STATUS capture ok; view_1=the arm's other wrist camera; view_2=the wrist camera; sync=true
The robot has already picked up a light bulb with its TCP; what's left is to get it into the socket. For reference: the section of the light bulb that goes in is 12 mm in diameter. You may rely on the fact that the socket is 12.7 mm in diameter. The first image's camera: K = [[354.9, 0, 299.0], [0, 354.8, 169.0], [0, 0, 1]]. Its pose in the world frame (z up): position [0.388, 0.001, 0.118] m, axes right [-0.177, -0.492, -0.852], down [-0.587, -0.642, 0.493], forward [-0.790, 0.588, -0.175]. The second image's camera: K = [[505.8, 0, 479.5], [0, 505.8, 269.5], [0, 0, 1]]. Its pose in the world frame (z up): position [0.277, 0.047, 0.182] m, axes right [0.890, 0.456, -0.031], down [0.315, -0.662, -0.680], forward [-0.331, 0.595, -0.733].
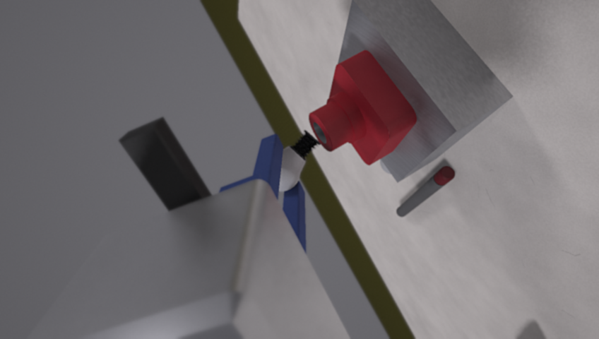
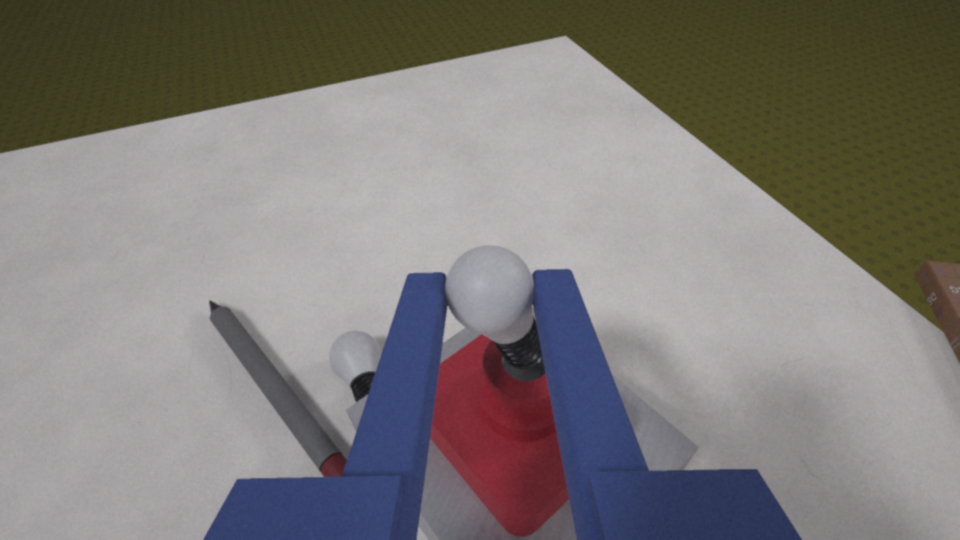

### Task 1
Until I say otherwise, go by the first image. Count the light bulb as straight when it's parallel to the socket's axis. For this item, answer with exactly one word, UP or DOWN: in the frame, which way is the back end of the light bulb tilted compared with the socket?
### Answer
DOWN
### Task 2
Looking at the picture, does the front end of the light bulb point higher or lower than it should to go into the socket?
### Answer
higher
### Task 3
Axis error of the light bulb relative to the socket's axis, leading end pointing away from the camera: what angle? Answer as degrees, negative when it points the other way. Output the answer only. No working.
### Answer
-11.7
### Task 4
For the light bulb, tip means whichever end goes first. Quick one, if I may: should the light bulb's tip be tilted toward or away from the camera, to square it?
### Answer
Away
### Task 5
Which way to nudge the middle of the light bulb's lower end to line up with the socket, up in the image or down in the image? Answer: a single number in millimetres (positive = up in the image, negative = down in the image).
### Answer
0.0
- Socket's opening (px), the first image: [319, 132]
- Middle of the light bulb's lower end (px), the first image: [312, 136]
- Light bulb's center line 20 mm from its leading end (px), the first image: [287, 165]
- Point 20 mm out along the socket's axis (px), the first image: [287, 151]
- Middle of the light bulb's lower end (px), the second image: [526, 351]
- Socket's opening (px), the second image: [525, 360]
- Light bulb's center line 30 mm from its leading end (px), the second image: [481, 275]
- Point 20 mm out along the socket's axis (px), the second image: [528, 314]
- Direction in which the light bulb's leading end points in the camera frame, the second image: [0.39, 0.67, 0.63]
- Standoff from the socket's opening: 4.3 mm
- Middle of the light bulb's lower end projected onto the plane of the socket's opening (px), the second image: [525, 360]
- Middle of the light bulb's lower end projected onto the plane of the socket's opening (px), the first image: [319, 132]
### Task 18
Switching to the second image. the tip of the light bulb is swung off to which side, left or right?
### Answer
right
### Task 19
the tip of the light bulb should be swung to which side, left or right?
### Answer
left
